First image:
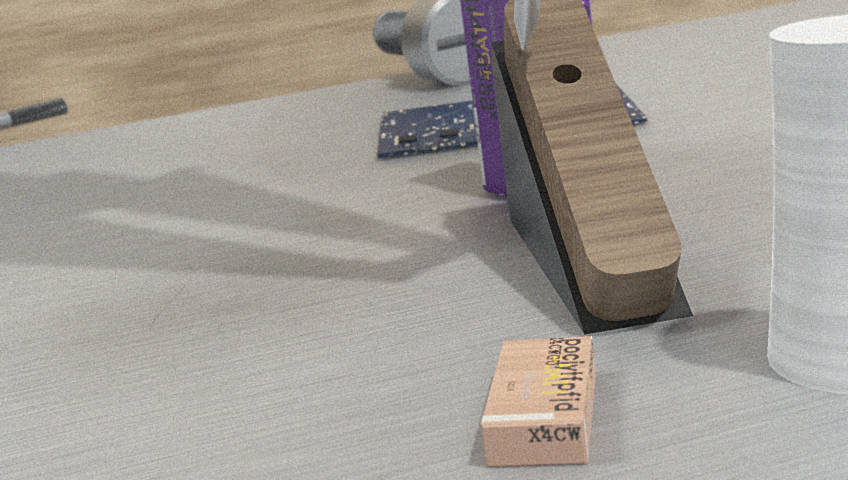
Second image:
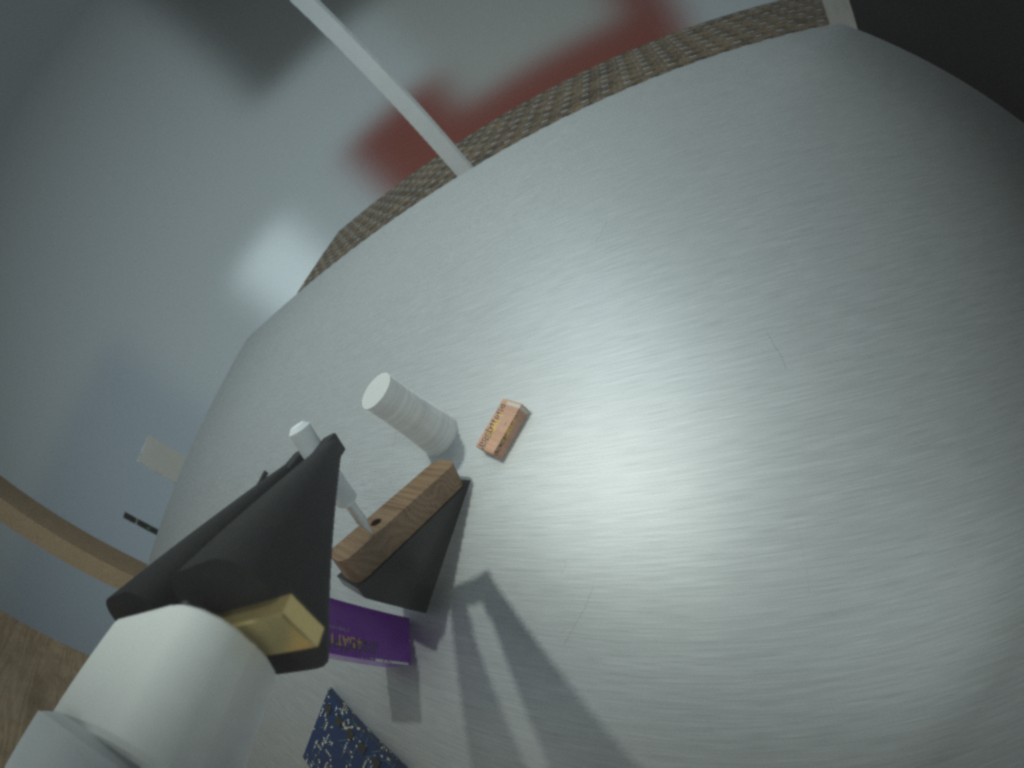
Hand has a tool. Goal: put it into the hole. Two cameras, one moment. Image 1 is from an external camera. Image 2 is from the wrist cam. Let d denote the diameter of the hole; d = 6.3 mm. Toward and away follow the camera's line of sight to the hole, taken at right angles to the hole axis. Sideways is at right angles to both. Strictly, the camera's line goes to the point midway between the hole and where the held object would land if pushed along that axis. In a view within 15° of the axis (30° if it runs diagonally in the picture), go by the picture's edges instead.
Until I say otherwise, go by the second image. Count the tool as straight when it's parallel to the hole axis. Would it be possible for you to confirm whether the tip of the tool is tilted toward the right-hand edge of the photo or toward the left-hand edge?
It is tilted toward the right-hand edge.
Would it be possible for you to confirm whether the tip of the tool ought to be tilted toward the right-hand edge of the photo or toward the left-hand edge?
It ought to be tilted toward the left-hand edge.
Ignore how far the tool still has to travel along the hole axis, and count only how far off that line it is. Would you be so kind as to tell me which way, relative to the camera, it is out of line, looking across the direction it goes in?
Toward the camera
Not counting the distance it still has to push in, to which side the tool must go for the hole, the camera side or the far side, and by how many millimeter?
To the far side, 10 mm.
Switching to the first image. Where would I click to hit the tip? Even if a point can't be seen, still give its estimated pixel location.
(523, 49)
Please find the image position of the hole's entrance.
(567, 73)
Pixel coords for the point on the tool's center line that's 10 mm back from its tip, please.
(526, 11)
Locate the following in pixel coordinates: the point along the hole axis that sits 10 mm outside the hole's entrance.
(568, 37)
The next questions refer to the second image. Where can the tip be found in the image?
(371, 533)
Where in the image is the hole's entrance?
(376, 522)
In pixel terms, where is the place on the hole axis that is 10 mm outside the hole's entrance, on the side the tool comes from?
(366, 506)
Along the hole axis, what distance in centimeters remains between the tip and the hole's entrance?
0.2 cm
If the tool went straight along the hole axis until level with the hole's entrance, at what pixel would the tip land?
(372, 535)
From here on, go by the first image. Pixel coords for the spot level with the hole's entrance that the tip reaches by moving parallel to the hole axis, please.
(523, 54)
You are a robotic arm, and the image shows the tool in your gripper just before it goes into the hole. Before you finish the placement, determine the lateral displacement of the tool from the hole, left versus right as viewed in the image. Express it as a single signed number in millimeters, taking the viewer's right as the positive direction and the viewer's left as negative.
-10 mm
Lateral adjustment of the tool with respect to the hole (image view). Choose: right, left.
Right
